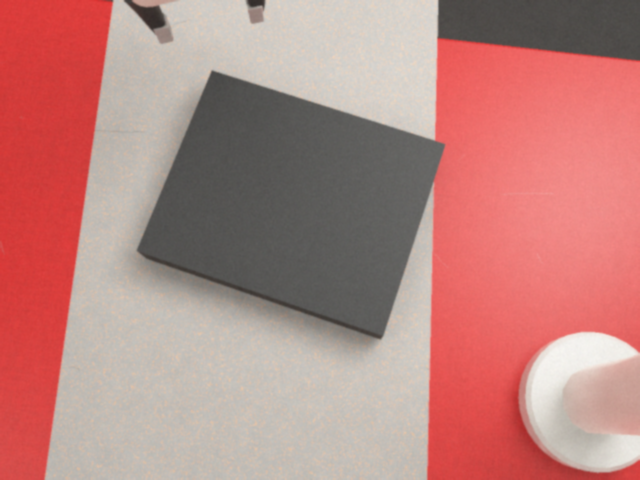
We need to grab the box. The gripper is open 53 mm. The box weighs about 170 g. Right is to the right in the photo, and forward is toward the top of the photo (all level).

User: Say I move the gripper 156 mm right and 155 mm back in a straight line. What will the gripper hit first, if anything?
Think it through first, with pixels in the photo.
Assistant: Path of the gripper's tip: (211, 25) to (452, 247)
Height above the table: 66 mm to 66 mm
Nothing is in the way.
Answer: Nothing
